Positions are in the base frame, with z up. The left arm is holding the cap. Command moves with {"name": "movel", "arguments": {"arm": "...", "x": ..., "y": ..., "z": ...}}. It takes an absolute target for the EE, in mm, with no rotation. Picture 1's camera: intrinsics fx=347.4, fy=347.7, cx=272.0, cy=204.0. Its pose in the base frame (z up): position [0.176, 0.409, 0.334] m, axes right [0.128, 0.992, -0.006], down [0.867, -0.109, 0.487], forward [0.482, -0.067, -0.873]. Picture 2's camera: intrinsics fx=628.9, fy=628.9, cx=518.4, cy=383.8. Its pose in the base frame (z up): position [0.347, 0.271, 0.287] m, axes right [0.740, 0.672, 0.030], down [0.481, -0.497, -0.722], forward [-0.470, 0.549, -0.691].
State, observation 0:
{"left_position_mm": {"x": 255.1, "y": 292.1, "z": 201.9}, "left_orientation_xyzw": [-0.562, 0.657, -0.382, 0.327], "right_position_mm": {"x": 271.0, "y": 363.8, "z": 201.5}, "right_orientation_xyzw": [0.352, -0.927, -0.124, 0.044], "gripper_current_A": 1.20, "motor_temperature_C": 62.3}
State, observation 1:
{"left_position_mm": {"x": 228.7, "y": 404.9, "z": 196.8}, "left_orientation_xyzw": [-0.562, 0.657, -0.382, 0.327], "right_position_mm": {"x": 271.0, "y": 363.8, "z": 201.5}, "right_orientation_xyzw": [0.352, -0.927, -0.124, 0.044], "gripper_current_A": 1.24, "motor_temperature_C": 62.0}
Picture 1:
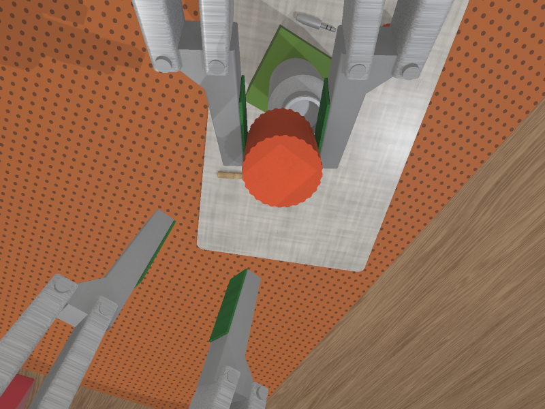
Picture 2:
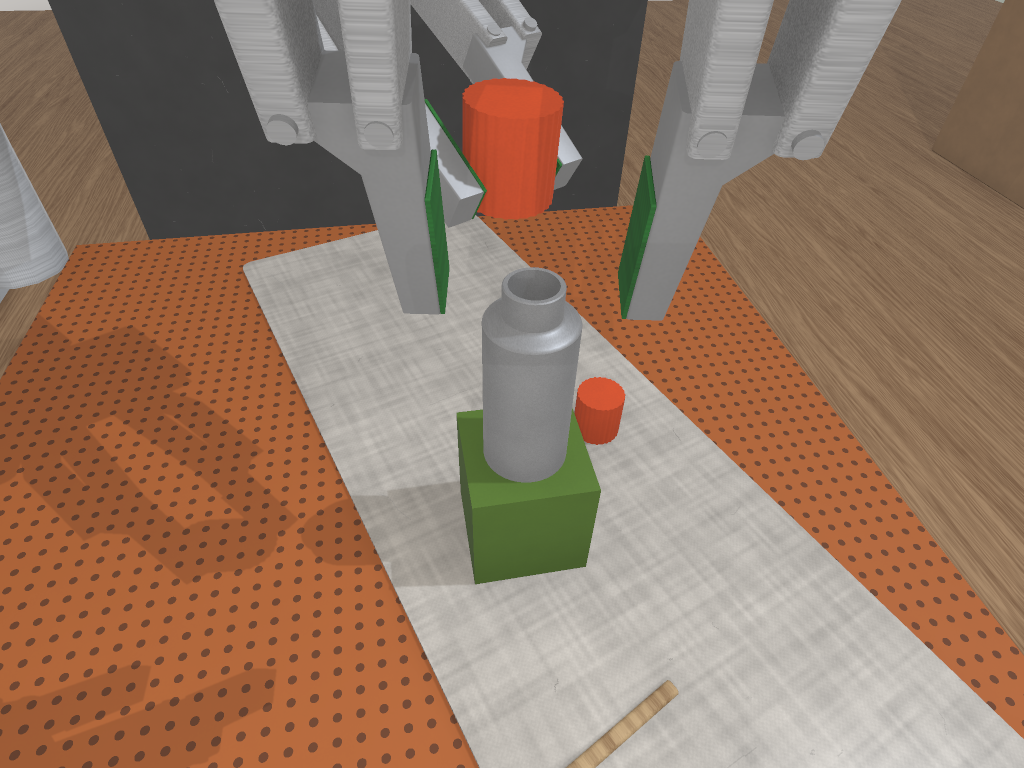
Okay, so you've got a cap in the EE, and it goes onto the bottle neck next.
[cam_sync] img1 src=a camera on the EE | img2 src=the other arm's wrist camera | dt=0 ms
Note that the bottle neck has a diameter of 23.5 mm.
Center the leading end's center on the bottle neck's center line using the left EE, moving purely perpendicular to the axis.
{"name": "movel", "arguments": {"arm": "left", "x": 231.4, "y": 417.2, "z": 196.8}}
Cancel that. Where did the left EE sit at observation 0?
{"x": 255.1, "y": 292.1, "z": 201.9}
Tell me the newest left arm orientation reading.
[-0.562, 0.657, -0.382, 0.327]
